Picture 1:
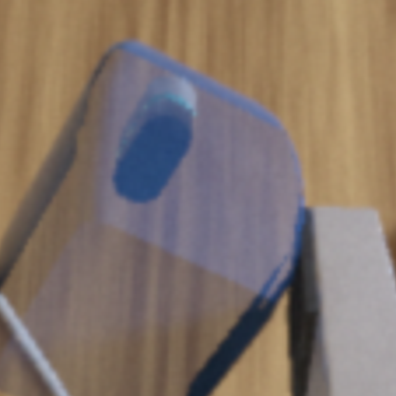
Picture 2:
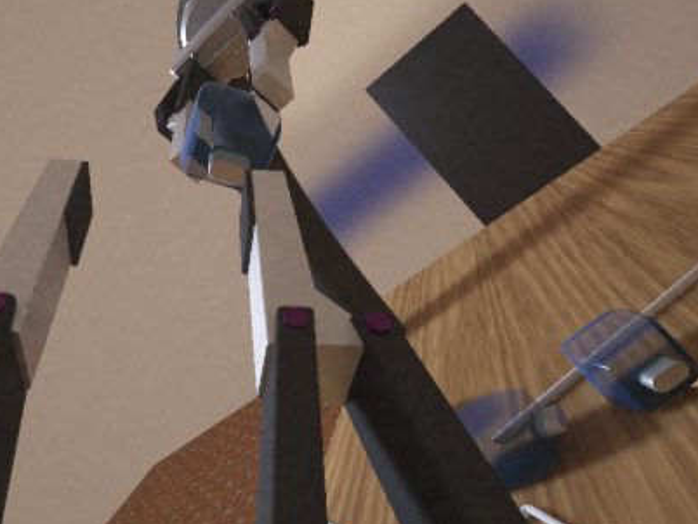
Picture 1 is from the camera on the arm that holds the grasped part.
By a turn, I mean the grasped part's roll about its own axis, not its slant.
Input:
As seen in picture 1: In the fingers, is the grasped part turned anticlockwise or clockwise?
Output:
clockwise
